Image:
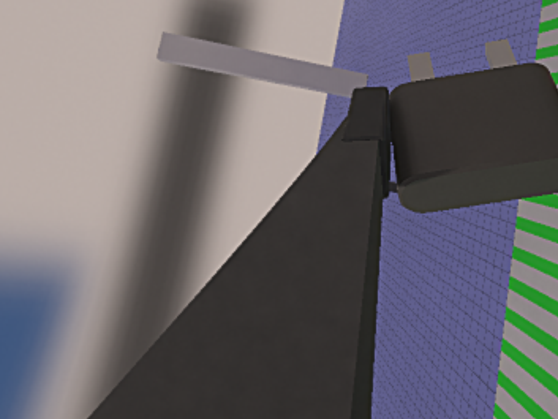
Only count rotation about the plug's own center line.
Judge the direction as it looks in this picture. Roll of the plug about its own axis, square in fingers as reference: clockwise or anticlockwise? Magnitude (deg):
Anticlockwise, 4 degrees
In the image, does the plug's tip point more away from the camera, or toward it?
Away
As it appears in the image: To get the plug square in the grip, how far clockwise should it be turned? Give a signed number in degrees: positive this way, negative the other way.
4
